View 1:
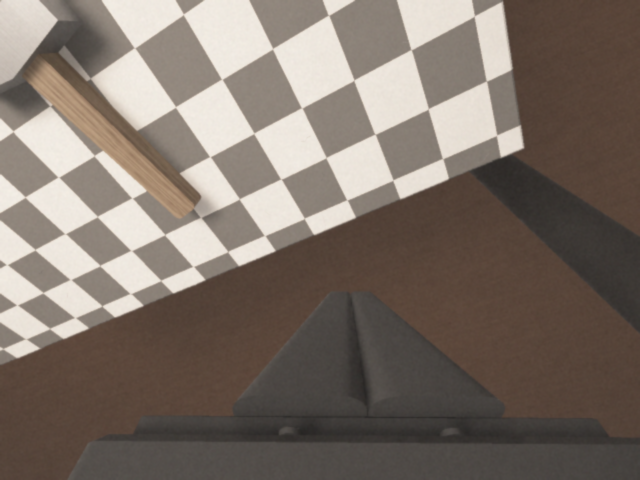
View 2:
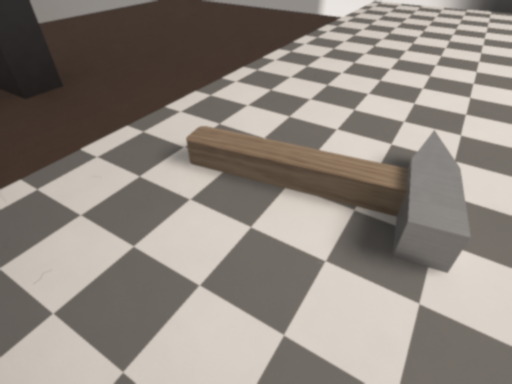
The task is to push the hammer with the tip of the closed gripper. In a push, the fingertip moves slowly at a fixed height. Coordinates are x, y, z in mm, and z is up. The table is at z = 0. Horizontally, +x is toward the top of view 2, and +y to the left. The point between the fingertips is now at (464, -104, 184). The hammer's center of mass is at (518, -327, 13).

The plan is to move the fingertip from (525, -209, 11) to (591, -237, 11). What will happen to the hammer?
It slides, and turns clockwise by about 25° (seen from above).
